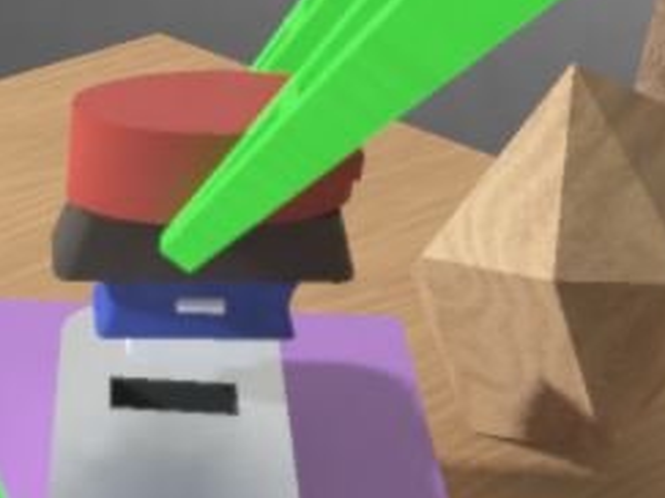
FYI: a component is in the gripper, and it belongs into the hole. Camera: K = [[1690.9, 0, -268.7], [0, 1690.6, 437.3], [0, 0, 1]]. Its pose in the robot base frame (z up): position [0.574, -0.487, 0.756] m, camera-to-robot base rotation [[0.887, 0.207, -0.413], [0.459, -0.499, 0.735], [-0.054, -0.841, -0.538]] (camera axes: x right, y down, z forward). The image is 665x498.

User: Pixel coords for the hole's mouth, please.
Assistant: (173, 395)
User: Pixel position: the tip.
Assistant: (186, 349)
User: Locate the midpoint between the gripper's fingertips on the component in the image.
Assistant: (183, 218)
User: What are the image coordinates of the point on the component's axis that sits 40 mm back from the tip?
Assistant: (218, 103)
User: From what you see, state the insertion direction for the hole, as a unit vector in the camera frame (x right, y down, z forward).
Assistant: [0.05, 0.84, 0.54]
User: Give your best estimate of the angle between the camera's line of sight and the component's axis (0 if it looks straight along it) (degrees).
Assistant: 52.4°
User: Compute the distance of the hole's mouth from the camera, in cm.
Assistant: 25.5 cm
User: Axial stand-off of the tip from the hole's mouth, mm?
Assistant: 7.1 mm
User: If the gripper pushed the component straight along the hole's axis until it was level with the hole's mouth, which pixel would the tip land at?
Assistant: (182, 391)
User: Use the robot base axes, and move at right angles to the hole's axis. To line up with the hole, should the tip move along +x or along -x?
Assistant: -x
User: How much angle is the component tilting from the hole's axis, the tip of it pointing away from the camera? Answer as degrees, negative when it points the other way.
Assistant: 8.2
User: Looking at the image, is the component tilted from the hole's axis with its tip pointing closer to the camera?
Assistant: No
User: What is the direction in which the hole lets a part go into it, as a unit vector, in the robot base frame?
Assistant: [0.00, 0.00, -1.00]
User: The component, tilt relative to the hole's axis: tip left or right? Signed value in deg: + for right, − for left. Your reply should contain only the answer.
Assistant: -1.0
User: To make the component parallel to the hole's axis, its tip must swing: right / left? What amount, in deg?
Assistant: Right, 1.0°
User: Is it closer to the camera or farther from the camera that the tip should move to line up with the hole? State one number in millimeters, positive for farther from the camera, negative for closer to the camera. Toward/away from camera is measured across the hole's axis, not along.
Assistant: -1.5
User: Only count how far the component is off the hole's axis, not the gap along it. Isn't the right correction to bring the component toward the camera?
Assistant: Yes
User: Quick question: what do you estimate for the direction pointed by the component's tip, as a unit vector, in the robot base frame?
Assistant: [-0.05, 0.14, -0.99]
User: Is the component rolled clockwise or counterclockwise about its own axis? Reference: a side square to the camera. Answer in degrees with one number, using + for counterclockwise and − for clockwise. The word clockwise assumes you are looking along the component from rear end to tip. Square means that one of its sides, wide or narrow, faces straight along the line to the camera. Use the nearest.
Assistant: 9.2
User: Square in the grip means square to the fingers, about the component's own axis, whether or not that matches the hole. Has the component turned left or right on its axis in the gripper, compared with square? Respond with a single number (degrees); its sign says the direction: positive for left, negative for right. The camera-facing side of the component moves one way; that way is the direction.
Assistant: -10.4
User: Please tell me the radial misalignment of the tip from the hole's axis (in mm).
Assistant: 1.9 mm
